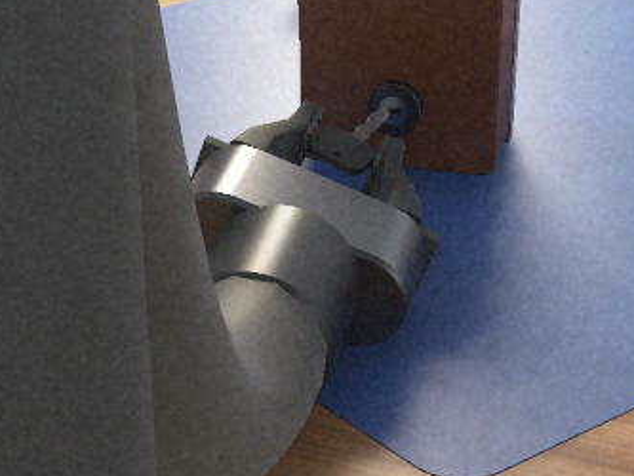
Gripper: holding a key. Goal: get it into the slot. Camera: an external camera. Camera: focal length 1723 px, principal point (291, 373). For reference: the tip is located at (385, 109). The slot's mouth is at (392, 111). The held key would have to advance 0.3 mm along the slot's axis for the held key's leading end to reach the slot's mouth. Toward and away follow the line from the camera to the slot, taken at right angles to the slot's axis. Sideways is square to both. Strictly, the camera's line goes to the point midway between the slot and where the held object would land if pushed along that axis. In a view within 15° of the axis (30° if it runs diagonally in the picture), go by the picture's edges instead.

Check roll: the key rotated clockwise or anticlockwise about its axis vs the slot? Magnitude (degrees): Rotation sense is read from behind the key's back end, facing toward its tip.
Unclear from this view: somewhere between 31.0 deg clockwise and 0.0 deg. A closer look or another angle would help.

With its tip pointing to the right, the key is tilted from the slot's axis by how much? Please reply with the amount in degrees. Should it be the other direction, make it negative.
8.4

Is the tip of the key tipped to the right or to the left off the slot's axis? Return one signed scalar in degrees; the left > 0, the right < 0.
-8.4
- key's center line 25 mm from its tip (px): (362, 131)
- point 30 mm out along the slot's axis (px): (377, 140)
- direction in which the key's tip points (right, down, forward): [0.40, -0.46, 0.79]
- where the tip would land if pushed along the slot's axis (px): (385, 109)
